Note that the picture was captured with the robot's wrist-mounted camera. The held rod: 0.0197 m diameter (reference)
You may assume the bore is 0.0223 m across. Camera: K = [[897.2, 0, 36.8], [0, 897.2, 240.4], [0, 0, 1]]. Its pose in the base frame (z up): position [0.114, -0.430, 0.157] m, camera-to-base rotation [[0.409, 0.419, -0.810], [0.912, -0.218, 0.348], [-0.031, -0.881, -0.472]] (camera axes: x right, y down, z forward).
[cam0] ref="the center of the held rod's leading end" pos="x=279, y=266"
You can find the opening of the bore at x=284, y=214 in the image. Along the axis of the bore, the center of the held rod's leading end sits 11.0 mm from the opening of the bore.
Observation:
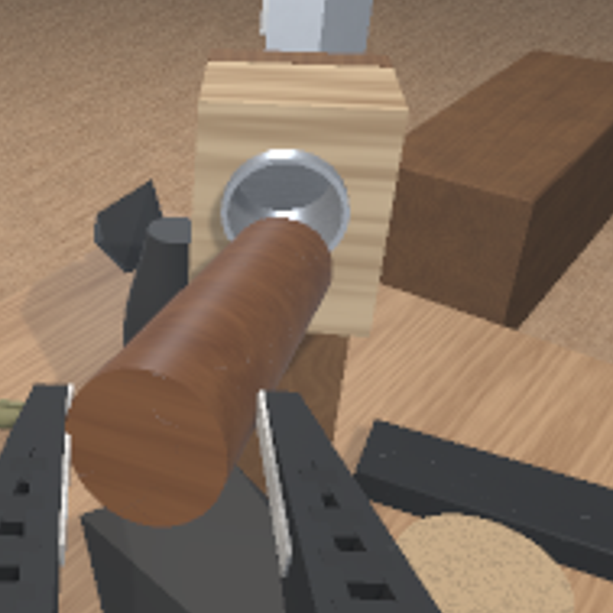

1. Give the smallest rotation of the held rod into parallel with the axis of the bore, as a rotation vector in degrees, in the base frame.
[8, 10, 12]

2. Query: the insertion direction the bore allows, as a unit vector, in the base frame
[-0.79, 0.61, 0.00]

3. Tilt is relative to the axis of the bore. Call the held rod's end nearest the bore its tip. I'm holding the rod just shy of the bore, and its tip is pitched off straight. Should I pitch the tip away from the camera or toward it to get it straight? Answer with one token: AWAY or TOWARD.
TOWARD

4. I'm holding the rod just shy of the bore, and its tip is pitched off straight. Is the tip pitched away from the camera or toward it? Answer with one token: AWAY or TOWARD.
AWAY

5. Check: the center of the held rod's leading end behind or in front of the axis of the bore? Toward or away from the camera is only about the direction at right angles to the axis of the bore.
Behind

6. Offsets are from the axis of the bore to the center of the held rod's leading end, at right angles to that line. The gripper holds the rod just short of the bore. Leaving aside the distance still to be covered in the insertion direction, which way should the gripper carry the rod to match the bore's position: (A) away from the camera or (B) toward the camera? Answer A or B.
B

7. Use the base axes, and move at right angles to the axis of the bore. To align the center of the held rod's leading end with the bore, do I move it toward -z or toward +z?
+z

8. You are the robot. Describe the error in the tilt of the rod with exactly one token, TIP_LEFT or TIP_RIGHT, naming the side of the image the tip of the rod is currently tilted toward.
TIP_RIGHT

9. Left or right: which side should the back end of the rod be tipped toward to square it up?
Right
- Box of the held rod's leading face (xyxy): [229, 216, 333, 315]
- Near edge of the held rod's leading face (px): x=281, y=216
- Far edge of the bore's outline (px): x=284, y=263
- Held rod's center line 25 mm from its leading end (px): x=250, y=305
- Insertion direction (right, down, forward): [0.23, -0.47, 0.86]
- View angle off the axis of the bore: 26 degrees
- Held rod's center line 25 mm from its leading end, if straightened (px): x=280, y=339
